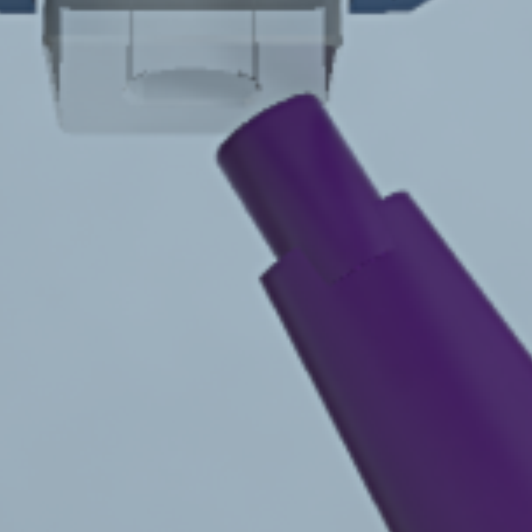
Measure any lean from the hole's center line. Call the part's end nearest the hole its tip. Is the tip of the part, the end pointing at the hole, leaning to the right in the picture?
No
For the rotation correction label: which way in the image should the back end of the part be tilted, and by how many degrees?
Left, 30°
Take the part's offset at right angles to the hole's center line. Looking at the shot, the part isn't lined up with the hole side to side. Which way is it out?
Right
